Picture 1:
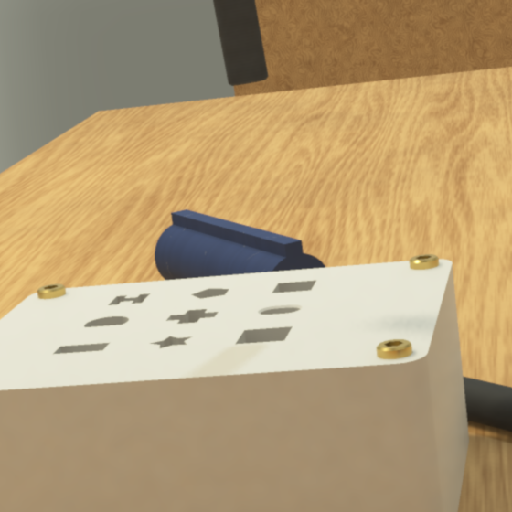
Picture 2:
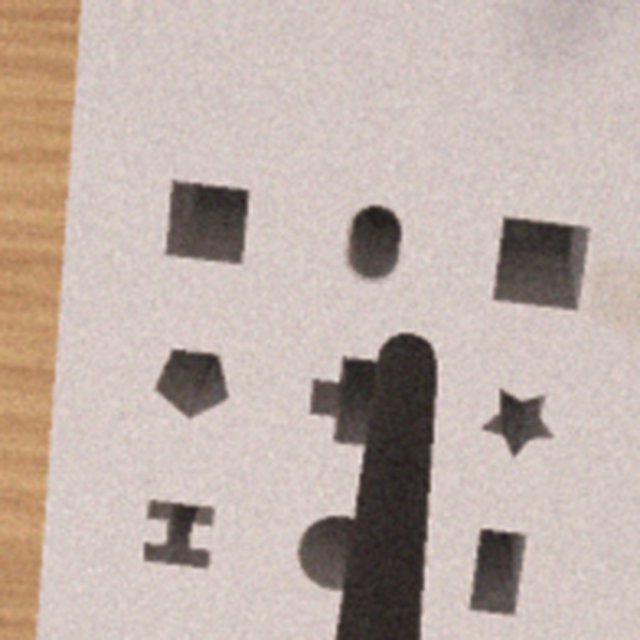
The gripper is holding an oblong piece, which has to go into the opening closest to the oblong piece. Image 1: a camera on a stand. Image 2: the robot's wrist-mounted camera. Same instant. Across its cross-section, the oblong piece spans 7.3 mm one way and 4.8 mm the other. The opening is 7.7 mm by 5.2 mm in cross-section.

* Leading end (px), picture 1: (248, 82)
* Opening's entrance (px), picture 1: (280, 309)
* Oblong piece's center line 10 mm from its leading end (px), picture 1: (238, 26)
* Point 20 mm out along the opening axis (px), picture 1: (266, 205)
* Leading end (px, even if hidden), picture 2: (407, 373)
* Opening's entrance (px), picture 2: (374, 243)
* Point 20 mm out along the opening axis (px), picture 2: (363, 295)
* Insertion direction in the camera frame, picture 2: [0.01, -0.28, 0.96]
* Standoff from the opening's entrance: 43.5 mm
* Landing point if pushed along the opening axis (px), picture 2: (422, 244)
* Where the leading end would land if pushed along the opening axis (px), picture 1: (278, 316)
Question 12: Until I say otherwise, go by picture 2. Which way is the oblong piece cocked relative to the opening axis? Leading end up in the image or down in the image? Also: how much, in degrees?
Up, 3 deg
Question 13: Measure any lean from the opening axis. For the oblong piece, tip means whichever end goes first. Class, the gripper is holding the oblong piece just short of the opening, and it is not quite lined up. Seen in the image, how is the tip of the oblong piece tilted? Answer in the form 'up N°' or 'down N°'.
up 3°
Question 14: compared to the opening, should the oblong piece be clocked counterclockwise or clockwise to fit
clockwise
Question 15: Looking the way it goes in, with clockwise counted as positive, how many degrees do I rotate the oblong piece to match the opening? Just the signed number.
+7
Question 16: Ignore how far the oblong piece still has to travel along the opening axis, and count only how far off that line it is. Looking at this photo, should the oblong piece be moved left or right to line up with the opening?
It should be moved left.
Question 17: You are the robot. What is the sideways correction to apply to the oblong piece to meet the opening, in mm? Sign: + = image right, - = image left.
-4.8 mm
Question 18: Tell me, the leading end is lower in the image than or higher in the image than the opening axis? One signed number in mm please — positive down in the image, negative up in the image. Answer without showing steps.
0.1
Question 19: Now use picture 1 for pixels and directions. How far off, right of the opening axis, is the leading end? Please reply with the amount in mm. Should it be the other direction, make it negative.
-0.5
